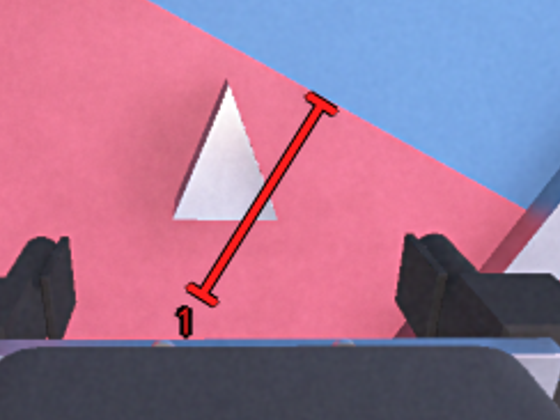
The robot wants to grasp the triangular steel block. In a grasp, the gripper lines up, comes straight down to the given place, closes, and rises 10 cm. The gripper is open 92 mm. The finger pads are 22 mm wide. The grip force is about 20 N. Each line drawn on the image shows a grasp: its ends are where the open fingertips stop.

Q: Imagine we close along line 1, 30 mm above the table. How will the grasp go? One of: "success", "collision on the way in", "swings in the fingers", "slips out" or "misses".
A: misses
